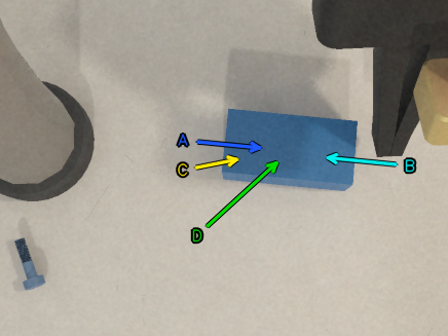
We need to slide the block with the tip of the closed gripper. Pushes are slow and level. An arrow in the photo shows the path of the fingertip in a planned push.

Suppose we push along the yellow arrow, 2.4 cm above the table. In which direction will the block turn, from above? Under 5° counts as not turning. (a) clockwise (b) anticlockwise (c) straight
c
